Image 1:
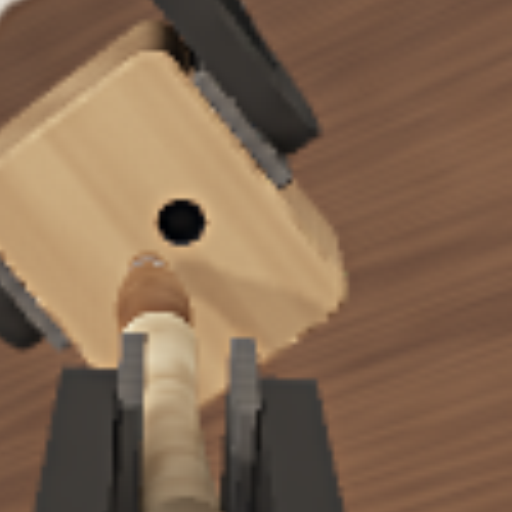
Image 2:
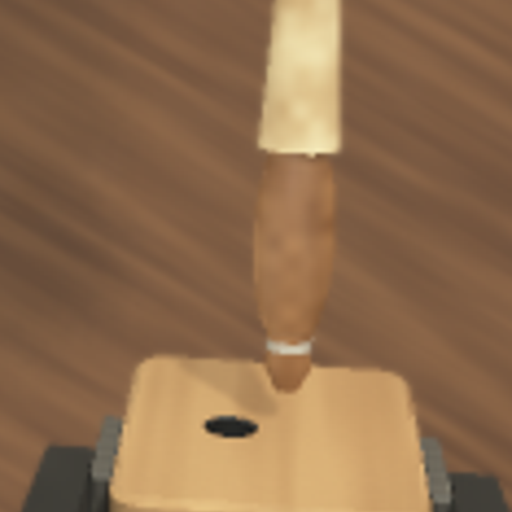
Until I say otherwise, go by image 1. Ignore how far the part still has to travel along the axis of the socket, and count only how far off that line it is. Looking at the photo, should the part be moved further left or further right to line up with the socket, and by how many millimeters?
Further right, 3.3 mm
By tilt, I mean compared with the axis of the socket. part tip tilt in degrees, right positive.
-4
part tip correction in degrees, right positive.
4
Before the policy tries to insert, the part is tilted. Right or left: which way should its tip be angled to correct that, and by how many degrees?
Right, 4 degrees
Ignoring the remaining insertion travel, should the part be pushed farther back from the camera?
No.
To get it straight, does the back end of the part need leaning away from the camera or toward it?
Toward the camera
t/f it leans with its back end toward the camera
false
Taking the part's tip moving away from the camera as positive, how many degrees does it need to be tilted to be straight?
3°
